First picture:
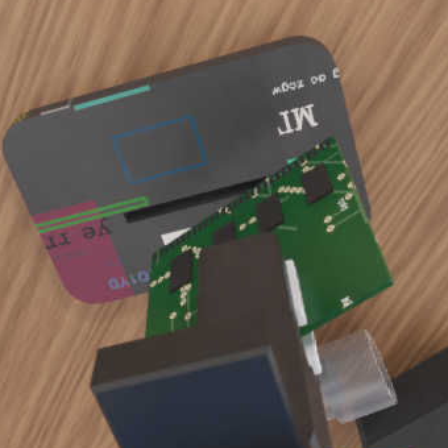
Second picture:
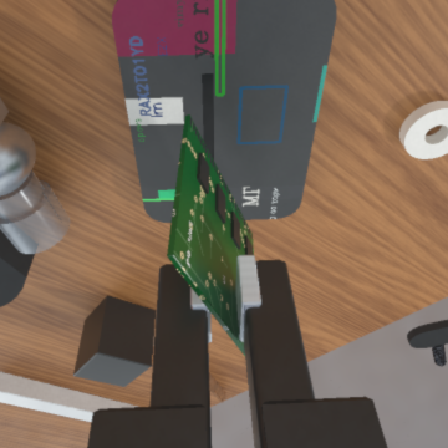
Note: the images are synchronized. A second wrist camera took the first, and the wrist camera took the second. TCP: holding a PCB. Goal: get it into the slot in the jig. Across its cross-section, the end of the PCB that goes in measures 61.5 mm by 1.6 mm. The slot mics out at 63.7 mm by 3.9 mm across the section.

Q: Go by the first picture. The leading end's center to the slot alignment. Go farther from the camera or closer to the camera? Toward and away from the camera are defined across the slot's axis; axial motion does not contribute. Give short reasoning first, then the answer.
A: The first picture: leading end at (240, 198), slot at (227, 192)
The second picture: leading end at (223, 182), slot at (209, 151)
Let g be the gap along the axis, d the offset away from the first picture's camera, and s the offset to the right in the first picture
s ≈ 3.4 mm
In the first picture it looks 1.9 mm out along the axis: 0.51 g + 0.86 d - 0.01 s = 1.9
In the second picture it looks 11.4 mm out along the axis: 0.62 g - 0.18 d + 0.76 s = 11.4
Solving: g = 12.7 mm, d = -5.3 mm
So: Farther

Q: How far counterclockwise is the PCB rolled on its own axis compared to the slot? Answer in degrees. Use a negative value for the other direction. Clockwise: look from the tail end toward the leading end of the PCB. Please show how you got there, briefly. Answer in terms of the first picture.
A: Across its leading end, its midline runs from (156, 253) to (330, 138)
Matched to the slot, that would run from (136, 225) to (347, 171)
So it's rolled about 22° counterclockwise
So: 22

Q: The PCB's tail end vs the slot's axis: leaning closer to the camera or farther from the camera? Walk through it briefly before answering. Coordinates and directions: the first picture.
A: Leading end at (240, 198)
10 mm back along its center line: (242, 220)
If it were straight, that would be at (242, 219)
The difference has a component of 2.0 px farther from the camera
At about 3.3 px/mm, that's 2.0 / 3.3 = 0.6 mm
Its tail end leans asin(0.6 / 10) = 3° that way, so its leading end points closer to the camera
So: Farther

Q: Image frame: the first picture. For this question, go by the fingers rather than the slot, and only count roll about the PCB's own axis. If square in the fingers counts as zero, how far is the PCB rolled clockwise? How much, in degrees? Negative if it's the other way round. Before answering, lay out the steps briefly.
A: Across its leading end, its midline runs from (156, 253) to (330, 138)
Square in the fingers, that would run from (136, 225) to (347, 171)
So it's rolled about 22° counterclockwise
So: -22
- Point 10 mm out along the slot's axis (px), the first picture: (228, 210)
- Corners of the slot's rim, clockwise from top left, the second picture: (201, 73), (213, 73), (214, 209), (205, 210)
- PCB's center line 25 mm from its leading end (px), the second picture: (222, 236)
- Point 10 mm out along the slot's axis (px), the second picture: (210, 168)
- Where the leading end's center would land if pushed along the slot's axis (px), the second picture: (221, 159)
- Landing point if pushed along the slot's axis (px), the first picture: (238, 175)

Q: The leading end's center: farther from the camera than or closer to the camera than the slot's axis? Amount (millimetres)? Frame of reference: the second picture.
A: 4.6 mm farther

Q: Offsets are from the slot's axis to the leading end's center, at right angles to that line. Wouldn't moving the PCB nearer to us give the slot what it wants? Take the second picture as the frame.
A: Yes
